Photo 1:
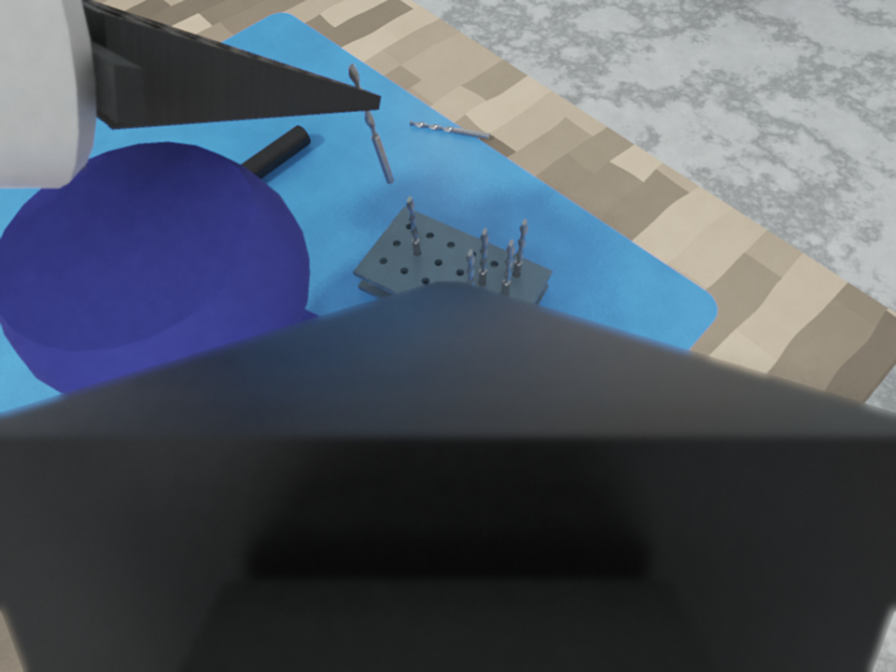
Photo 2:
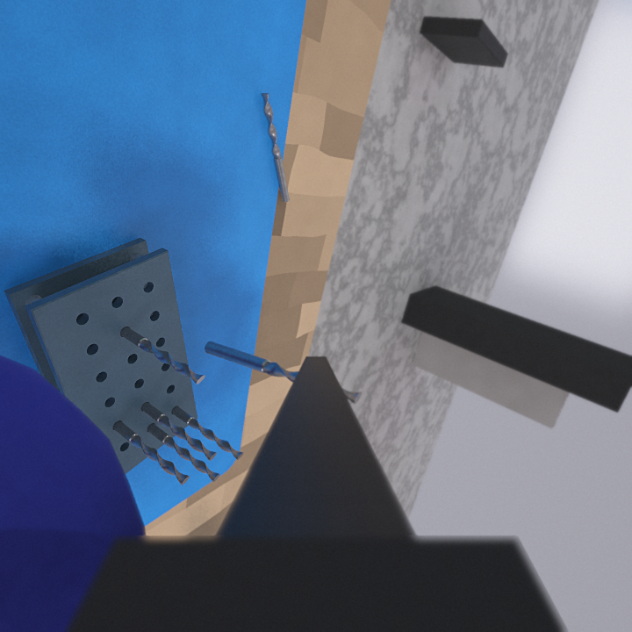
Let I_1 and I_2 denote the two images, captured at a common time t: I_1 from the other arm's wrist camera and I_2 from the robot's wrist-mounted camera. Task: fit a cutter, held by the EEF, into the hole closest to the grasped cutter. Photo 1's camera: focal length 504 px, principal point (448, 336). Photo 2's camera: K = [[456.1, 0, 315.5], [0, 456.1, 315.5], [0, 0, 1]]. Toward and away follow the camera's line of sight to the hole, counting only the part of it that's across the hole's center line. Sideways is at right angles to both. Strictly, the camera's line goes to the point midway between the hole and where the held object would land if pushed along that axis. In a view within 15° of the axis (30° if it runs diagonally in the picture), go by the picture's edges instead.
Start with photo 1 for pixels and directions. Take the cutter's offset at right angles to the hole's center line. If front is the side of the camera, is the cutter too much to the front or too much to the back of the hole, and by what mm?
Too much to the back, 2.1 mm.

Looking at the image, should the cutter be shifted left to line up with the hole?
Yes

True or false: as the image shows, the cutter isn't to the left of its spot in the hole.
True

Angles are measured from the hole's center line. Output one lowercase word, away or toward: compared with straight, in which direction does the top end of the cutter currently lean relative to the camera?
away

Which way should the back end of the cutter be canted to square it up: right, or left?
It should be canted right.

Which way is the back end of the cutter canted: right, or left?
It's canted left.

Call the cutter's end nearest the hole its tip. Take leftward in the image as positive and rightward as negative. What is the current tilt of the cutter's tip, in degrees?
-7°
